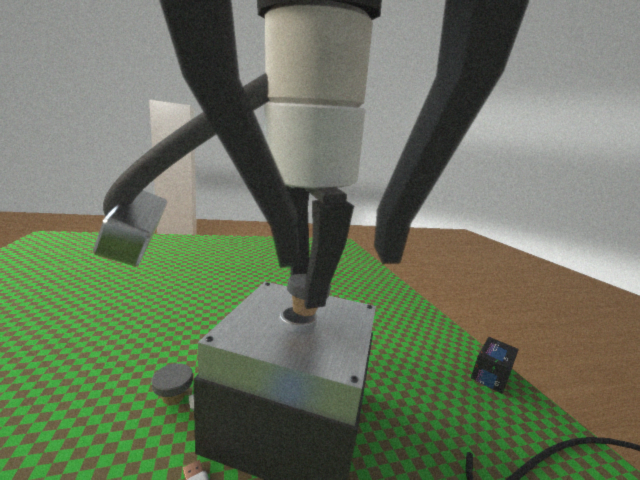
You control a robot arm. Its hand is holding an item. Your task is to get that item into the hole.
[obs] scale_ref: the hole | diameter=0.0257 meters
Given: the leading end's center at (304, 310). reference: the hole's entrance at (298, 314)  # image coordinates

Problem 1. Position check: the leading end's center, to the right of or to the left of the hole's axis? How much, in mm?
4.1 mm right

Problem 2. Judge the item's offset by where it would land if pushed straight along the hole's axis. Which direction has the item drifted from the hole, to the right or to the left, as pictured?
It has drifted to the right.

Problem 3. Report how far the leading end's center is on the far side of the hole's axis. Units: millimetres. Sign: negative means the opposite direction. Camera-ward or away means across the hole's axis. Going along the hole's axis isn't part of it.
2.5

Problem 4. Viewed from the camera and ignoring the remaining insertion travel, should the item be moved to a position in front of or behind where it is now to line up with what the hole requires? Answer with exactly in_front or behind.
in_front

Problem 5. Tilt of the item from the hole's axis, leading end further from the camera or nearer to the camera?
nearer

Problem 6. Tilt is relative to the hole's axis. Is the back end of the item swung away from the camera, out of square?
Yes
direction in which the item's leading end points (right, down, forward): [-0.19, 0.95, 0.24]
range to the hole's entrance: 25.2 cm
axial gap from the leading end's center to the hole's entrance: 2.9 mm
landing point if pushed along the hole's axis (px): (303, 313)
